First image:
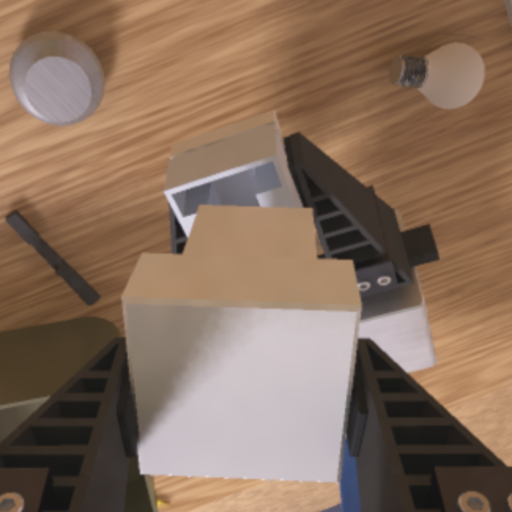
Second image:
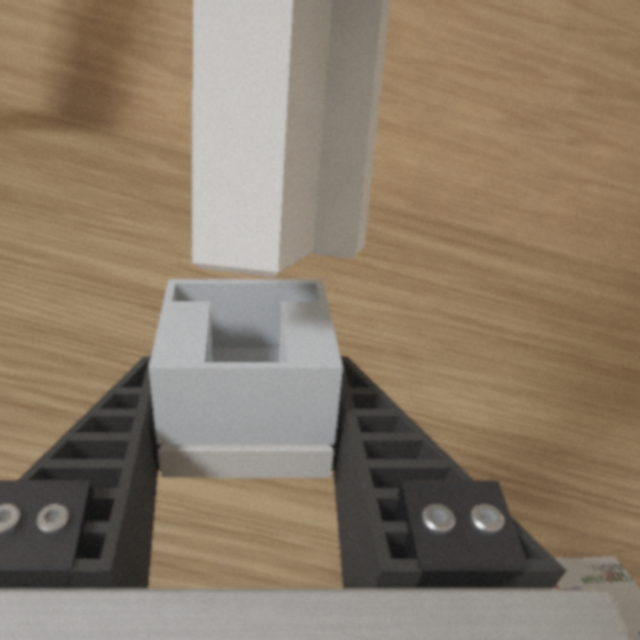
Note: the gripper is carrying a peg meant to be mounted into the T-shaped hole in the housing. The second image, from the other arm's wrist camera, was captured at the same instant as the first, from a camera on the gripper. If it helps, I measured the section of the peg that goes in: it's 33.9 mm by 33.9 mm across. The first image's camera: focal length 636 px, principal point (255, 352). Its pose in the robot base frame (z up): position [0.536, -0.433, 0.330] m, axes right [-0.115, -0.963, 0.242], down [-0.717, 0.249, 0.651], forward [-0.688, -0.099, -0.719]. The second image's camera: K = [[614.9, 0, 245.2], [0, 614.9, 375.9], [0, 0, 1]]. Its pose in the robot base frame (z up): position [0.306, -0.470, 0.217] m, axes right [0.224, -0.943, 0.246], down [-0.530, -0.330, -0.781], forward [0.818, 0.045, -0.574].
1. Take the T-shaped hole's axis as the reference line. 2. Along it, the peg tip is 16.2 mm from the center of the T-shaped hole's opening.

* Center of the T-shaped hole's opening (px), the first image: (240, 221)
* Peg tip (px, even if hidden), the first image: (254, 257)
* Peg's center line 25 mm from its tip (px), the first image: (251, 293)
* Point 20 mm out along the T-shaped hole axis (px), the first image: (239, 259)
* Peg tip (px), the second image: (264, 257)
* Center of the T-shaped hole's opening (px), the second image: (245, 318)
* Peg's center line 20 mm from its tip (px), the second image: (269, 151)
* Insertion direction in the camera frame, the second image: [0.00, 0.81, 0.58]
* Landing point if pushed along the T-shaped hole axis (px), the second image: (263, 327)
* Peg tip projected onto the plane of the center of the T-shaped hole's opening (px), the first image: (254, 227)

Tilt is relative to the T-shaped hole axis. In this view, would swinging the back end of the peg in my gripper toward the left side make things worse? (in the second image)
No

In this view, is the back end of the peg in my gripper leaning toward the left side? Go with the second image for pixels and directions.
No

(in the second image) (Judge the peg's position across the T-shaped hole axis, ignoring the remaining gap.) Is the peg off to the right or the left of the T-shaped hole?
It's off to the right.

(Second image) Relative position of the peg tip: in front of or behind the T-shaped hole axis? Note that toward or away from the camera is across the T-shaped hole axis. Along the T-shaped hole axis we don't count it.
In front

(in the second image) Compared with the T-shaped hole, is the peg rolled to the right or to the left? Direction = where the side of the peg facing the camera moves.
Left

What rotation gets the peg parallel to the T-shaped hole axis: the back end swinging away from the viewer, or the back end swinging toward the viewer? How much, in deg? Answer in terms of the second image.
14° toward

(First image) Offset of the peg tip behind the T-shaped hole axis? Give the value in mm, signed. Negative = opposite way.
2

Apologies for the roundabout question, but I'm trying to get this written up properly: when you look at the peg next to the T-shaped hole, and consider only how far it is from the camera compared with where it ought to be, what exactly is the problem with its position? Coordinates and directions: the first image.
It's too far from the camera

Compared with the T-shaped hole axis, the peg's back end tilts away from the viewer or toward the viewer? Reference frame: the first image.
Toward

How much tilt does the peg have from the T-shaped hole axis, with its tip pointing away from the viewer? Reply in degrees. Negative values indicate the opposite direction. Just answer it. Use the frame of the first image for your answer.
14
